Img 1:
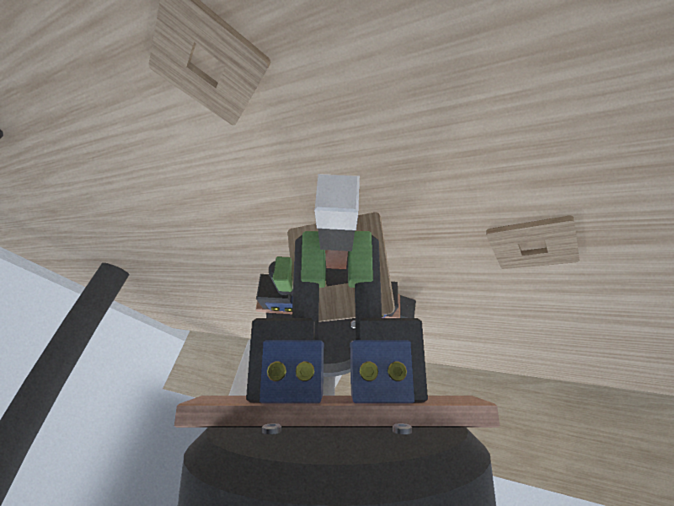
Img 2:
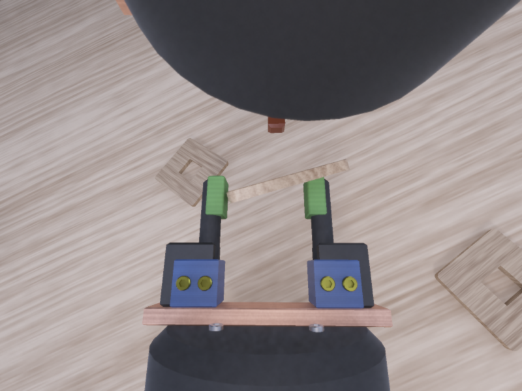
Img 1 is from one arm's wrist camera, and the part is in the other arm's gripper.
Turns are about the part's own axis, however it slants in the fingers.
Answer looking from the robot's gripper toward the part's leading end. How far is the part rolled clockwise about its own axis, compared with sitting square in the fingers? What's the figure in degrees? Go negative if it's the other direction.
+11

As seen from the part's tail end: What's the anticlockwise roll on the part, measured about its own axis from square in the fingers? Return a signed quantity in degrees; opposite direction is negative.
-11

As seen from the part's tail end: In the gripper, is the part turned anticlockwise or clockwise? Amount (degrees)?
11 degrees clockwise
